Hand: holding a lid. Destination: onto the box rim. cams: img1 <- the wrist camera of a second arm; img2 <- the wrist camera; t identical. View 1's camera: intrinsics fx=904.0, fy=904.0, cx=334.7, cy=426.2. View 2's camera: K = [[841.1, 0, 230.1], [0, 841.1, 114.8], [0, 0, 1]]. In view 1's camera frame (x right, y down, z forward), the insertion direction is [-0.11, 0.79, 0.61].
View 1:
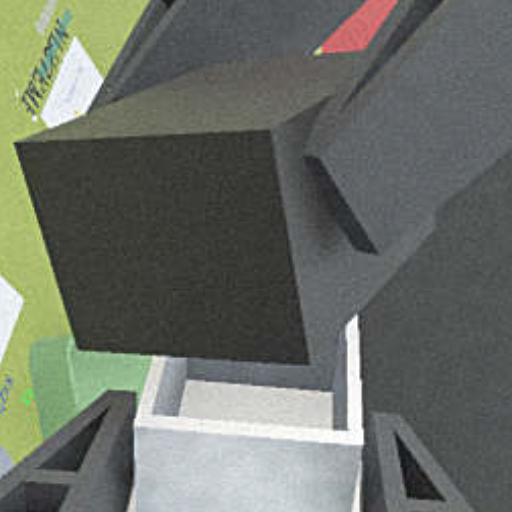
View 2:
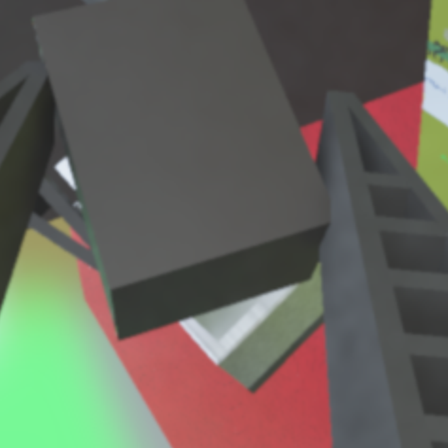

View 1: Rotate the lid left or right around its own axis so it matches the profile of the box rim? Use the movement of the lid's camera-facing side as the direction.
Right
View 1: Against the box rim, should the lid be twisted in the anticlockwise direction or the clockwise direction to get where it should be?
anticlockwise
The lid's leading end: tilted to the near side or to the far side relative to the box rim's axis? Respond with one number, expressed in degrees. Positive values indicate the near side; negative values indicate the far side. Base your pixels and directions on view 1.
+8
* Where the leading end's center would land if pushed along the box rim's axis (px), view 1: (268, 331)
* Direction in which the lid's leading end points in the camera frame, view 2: [-0.07, 0.49, 0.87]
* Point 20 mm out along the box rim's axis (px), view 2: (148, 145)
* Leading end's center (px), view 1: (272, 285)
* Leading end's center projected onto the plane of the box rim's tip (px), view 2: (185, 202)
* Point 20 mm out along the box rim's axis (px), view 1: (268, 225)
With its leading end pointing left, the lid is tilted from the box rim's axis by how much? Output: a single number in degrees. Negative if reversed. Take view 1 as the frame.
-14
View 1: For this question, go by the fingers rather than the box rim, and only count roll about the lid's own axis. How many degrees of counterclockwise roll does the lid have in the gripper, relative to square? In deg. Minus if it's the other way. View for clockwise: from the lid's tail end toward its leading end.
+23
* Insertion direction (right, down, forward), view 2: [0.20, 0.43, 0.88]
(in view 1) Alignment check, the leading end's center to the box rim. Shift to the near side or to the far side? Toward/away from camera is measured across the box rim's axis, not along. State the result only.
Near side
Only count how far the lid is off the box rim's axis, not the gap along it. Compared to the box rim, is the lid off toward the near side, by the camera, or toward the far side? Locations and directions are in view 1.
Toward the far side, 4 mm.
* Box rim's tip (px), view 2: (176, 184)
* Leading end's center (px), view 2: (174, 187)
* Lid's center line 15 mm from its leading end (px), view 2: (176, 151)
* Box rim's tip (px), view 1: (259, 345)
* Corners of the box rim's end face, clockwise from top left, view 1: (178, 266), (356, 283), (362, 445), (133, 425)
